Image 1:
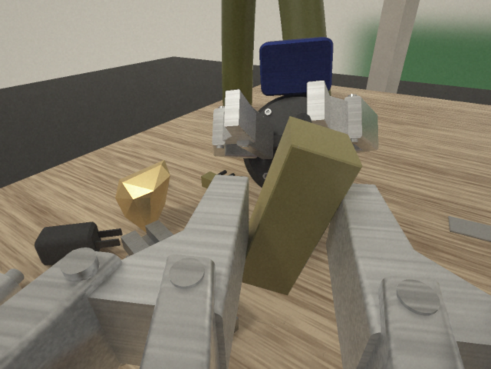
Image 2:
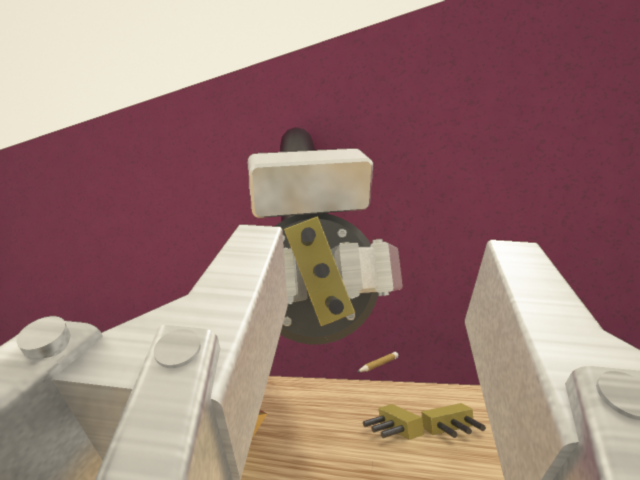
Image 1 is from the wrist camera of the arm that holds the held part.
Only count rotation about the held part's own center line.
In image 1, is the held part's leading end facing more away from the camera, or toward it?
away
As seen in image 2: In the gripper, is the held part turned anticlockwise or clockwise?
anticlockwise
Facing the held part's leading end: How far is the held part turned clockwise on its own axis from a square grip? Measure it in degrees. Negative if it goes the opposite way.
-16
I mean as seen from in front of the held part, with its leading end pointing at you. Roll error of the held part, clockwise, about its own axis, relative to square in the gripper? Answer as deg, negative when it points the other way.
-16
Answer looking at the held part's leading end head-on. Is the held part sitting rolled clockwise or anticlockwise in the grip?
anticlockwise
